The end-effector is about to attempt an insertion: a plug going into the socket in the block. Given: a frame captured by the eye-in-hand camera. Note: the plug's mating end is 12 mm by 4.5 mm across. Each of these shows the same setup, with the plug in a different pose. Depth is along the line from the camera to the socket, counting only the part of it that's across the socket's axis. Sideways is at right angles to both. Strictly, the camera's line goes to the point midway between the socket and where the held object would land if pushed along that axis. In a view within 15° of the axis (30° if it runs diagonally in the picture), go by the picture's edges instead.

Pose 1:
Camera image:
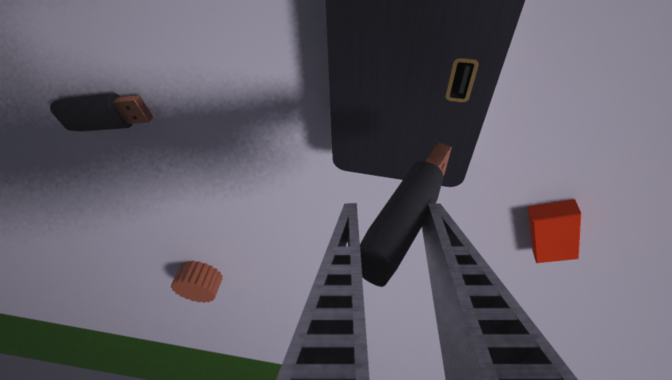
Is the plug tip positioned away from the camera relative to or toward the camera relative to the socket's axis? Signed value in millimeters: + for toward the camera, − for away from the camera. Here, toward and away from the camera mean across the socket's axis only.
-14
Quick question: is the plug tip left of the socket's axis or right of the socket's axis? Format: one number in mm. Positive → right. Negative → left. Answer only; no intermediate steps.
-5
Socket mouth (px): (461, 81)
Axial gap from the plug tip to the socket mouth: 22 mm

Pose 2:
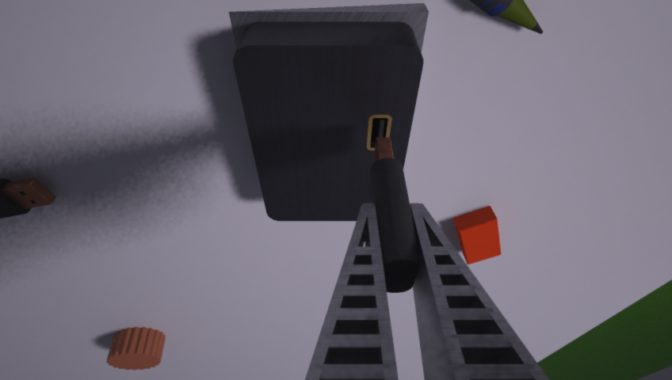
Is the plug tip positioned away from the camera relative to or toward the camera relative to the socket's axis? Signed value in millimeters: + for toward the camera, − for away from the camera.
0
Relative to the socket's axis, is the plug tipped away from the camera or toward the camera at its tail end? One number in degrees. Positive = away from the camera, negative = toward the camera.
0.0
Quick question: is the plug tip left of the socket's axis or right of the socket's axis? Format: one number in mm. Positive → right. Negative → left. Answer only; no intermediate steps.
0
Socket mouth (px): (378, 133)
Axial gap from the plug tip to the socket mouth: 10 mm

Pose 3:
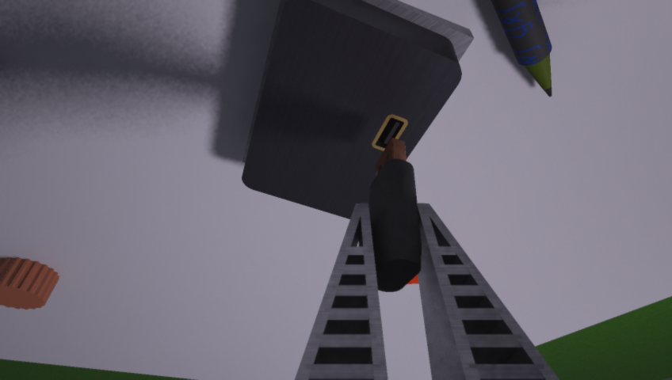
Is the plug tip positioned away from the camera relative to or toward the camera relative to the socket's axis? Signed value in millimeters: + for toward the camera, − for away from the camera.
0
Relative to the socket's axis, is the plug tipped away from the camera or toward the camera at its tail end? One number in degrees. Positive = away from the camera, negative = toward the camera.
0.4
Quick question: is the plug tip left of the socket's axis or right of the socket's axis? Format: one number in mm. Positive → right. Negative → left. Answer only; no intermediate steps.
0
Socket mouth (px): (389, 133)
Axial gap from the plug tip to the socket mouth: 10 mm

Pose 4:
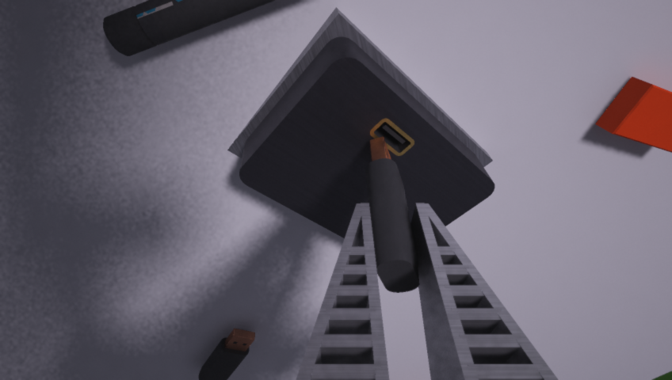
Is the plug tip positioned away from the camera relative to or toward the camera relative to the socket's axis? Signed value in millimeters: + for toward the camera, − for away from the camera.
-3
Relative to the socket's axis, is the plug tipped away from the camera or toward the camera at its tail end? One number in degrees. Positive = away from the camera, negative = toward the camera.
3.6
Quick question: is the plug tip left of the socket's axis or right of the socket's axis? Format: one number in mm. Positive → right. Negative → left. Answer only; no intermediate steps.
-5
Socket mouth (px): (392, 137)
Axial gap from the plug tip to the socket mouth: 1 mm

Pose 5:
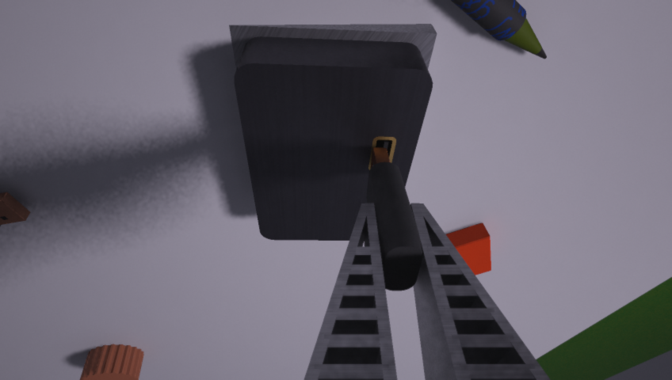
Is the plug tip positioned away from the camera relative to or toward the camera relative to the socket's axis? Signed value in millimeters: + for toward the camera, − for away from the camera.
-2
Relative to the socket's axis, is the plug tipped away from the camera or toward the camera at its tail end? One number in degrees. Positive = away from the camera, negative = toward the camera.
-9.1
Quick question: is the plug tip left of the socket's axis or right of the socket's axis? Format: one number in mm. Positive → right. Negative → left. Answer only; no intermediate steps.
-2
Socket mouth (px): (381, 154)
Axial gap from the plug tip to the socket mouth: 2 mm

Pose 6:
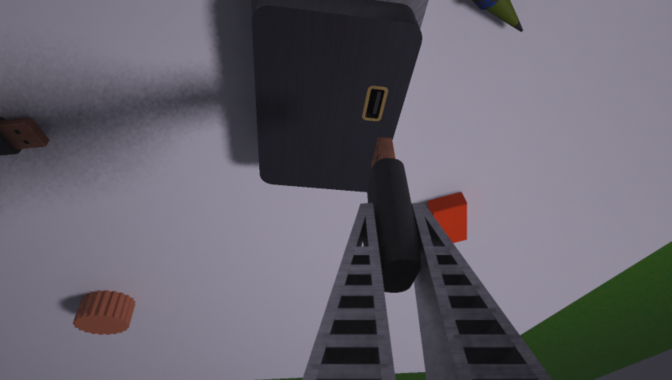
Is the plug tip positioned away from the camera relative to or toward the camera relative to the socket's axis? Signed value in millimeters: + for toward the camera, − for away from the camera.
0
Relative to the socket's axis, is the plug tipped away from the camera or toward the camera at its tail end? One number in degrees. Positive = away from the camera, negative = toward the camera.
-0.2
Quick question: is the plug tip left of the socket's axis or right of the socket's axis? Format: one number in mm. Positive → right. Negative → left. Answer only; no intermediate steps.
0
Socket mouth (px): (374, 104)
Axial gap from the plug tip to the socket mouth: 28 mm

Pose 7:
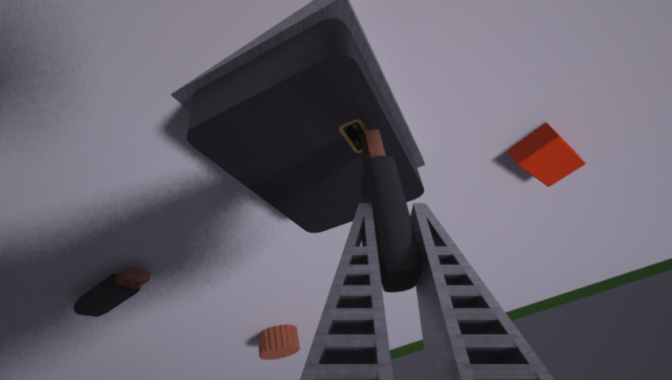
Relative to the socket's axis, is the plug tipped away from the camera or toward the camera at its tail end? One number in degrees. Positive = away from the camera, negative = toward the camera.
0.0
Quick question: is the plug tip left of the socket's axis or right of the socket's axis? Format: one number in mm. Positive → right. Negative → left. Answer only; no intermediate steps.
3
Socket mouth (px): (357, 137)
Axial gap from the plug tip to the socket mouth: 3 mm

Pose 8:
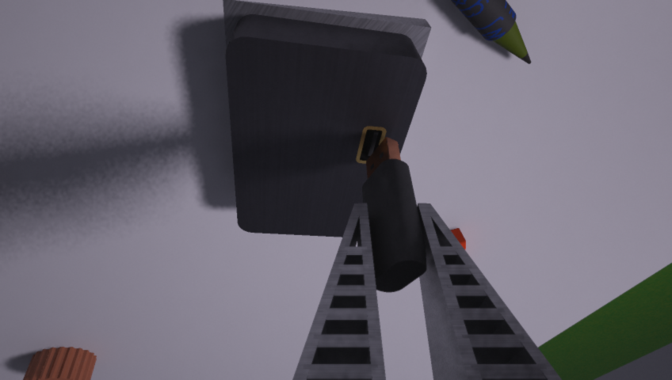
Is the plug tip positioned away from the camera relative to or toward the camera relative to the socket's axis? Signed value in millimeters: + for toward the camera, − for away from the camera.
-1
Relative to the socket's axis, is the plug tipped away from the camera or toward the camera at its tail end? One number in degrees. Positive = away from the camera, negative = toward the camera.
1.6
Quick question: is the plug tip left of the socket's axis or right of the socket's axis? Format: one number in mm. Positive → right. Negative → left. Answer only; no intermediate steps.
3
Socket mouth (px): (370, 145)
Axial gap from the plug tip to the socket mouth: 3 mm
